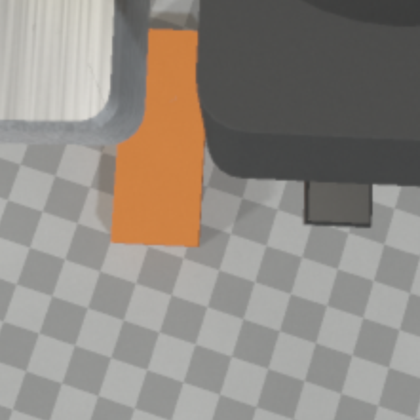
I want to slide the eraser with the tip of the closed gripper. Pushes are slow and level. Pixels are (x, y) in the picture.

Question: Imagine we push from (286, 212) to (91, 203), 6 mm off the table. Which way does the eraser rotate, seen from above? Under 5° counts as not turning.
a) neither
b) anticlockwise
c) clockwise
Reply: c
